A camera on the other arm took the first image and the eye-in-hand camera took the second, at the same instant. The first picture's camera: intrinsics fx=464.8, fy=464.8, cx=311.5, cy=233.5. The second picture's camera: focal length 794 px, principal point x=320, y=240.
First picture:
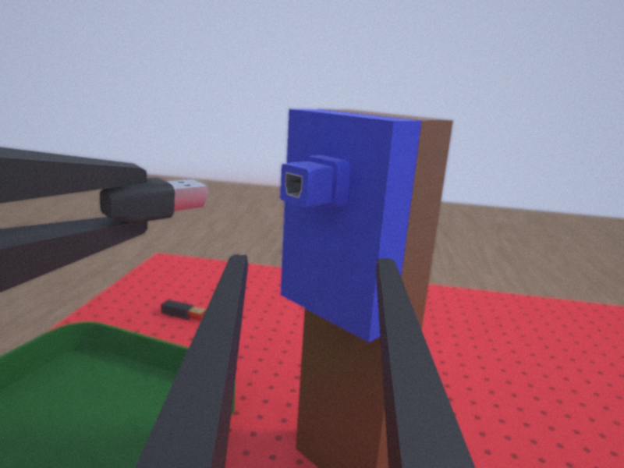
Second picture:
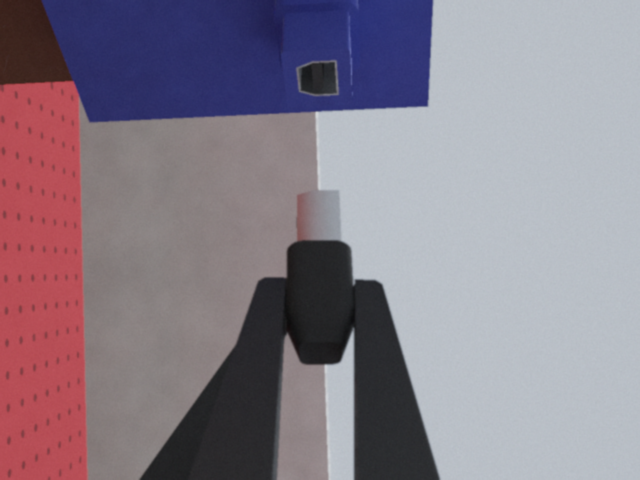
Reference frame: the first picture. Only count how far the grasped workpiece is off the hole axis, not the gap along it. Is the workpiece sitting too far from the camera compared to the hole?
Yes
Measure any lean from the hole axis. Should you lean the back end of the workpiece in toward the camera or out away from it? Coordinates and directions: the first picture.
away
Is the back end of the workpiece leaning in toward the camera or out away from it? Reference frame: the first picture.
toward
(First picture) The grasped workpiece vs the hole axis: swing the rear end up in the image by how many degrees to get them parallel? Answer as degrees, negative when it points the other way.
-1
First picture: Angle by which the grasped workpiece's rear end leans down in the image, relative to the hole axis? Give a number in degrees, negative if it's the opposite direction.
-1
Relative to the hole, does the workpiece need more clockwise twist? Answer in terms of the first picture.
No.
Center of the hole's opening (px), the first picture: x=293, y=185
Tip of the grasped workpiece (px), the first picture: x=199, y=193
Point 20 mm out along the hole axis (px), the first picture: x=249, y=191
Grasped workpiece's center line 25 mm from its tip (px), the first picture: x=122, y=202
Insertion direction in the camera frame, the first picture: [0.71, -0.17, 0.68]
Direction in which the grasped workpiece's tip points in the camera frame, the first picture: [0.69, -0.16, 0.71]
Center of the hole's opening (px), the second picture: x=317, y=78
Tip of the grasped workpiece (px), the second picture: x=317, y=204
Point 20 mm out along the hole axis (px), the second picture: x=316, y=145
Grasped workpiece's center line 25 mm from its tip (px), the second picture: x=320, y=326
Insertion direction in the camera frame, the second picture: [0.01, -0.77, 0.64]
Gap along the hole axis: 37.5 mm
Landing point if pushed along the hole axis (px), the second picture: x=319, y=68
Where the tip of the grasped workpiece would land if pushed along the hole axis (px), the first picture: x=288, y=182
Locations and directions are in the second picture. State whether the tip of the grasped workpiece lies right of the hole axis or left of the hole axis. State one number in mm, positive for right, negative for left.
0.4
